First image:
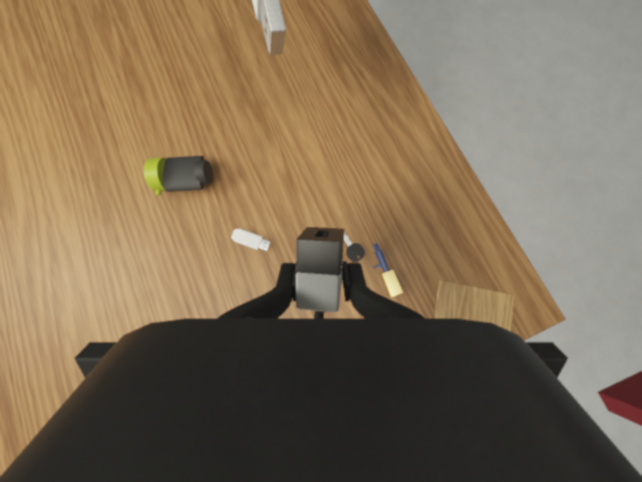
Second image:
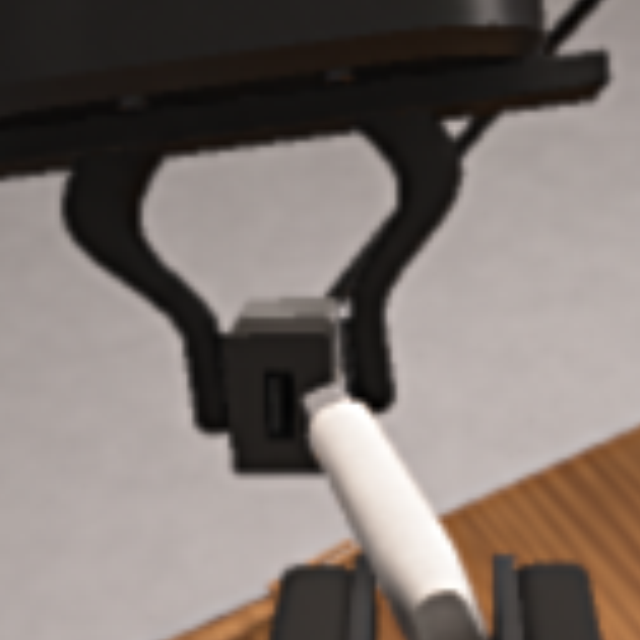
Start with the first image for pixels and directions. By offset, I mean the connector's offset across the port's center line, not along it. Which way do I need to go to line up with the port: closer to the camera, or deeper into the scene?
Deeper into the scene.

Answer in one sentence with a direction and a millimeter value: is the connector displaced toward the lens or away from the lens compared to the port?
It is displaced 12 mm toward the lens.

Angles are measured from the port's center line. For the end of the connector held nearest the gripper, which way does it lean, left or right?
left

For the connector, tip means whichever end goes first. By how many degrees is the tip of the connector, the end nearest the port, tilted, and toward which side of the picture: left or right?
14° to the right

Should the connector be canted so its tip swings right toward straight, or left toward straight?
Left

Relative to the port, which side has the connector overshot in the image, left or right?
Left

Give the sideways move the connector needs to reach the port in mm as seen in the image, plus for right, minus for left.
+17 mm

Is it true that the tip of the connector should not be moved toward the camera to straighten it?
Yes
